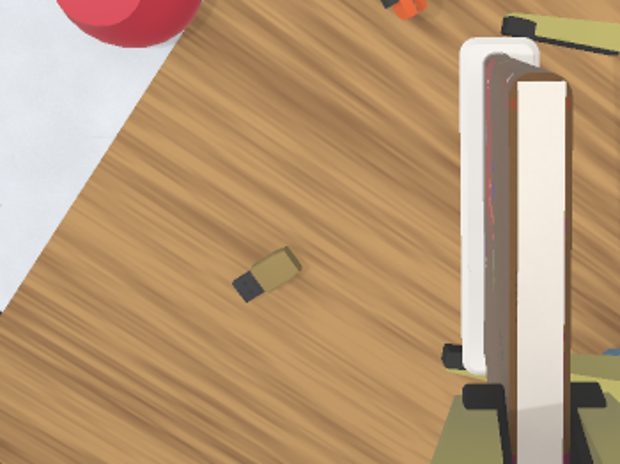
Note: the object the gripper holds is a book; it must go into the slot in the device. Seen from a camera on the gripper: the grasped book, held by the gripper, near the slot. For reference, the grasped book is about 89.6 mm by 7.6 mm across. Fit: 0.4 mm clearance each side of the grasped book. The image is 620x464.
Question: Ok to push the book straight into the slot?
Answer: Yes. It's lined up and straight, so guide it straight in.

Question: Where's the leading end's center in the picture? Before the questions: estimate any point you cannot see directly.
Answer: [498, 216]

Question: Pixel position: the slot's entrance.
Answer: [497, 212]

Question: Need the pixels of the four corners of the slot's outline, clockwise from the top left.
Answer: [482, 55], [512, 55], [512, 361], [483, 362]

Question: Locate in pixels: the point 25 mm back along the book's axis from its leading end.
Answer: [502, 237]

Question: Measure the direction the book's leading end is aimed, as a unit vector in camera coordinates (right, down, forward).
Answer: [-0.03, -0.13, 0.99]

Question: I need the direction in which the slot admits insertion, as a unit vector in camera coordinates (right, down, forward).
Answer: [-0.03, -0.13, 0.99]

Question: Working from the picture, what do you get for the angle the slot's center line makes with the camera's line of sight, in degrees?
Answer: 12

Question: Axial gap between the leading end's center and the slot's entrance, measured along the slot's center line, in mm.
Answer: Unclear when looking along the axis: roughly 0 to 9 mm. A look from the side would help.

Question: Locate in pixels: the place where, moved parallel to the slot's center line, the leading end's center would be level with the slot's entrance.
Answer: [497, 212]
